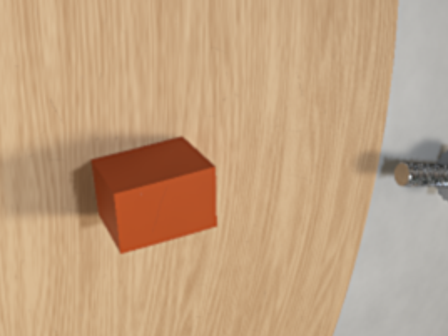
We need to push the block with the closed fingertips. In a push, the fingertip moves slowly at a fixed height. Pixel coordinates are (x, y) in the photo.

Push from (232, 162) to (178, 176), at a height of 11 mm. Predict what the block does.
It slides along with almost no turn.
